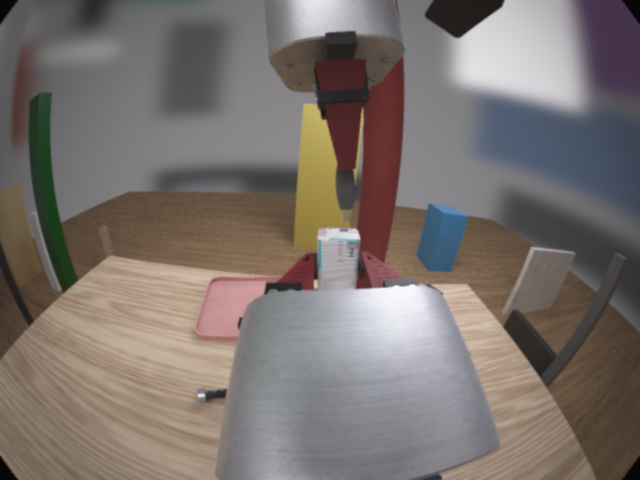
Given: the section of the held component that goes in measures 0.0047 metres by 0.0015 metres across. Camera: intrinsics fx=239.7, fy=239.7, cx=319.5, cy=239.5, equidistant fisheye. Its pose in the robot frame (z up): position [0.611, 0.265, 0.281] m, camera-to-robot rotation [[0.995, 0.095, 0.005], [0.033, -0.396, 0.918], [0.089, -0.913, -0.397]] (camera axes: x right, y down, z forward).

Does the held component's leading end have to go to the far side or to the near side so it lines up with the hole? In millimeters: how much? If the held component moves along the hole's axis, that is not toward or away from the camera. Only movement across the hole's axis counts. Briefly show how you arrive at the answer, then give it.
Leading end at (346, 221), hole at (343, 230)
Gap along the axis ≈ 6.4 mm
Pushed straight in, it lands at (346, 232)
Its miss has a component of 1.3 px to the near side
Scale that way ≈ 0.59 px/mm
Offset = 1.3 / 0.59 = 2.2 mm
So: far side, 2.2 mm
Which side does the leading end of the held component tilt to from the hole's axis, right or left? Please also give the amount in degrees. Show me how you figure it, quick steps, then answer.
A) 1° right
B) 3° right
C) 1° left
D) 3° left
Leading end at (346, 221)
20 mm back along its center line: (345, 186)
If it were straight, that would be at (347, 186)
The difference has a component of 2.3 px left
At about 1.84 px/mm, that's 2.3 / 1.84 = 1.2 mm
Its tail end leans asin(1.2 / 20) = 3° that way, so its leading end points right
So: B
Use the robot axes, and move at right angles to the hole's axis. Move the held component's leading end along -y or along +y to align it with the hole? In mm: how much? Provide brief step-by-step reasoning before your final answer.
Move right ≈ -1.4 mm, along [0.99, -0.08, 0.09]
Move to the far side ≈ 2.2 mm, along [0.08, 1.00, -0.01]
y: -1.4 × -0.08 + 2.2 × 1.0 = 2.3 mm
So: +y, 2.3 mm
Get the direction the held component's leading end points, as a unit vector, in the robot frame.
[0.15, 0.02, -0.99]
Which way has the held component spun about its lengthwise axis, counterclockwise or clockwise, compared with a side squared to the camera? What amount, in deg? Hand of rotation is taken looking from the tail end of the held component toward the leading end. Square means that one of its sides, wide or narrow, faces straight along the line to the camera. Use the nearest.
Can't tell exactly from this view: probably between 31° clockwise and 26° counterclockwise. A closer look or another angle would help.
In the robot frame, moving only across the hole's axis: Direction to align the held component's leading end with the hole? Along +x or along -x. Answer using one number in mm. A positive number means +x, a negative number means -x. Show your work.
Move right ≈ -1.4 mm, along [0.99, -0.08, 0.09]
Move to the far side ≈ 2.2 mm, along [0.08, 1.00, -0.01]
x: -1.4 × 0.99 + 2.2 × 0.08 = -1.2 mm
So: -1.2
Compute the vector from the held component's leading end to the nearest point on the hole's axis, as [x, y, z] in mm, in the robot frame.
[-1.2, 2.3, -0.1]
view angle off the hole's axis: 70°
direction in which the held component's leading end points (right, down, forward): [0.06, 0.91, 0.41]
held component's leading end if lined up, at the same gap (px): (344, 220)
